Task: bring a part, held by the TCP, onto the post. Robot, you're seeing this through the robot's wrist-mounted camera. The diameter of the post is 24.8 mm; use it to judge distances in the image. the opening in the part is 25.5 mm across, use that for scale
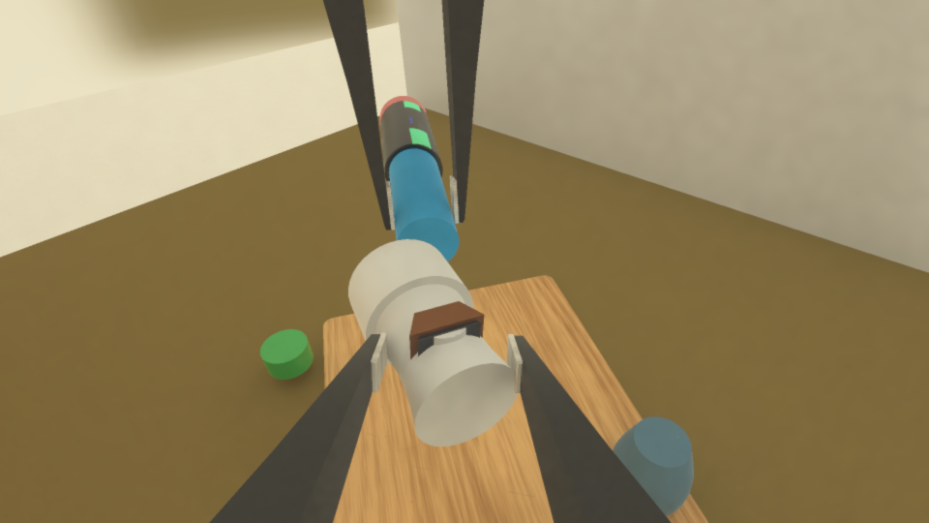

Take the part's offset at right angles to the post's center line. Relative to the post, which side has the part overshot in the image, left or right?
Left
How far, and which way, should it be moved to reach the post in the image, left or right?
12 mm right
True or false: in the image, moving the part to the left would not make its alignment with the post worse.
False
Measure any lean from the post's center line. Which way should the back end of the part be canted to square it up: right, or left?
It should be canted left.
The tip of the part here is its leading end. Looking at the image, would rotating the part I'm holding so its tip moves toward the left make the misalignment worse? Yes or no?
Yes
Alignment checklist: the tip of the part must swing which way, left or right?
right
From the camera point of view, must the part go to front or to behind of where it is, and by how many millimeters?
To behind, 6 mm
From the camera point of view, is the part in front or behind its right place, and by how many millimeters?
In front, 6 mm
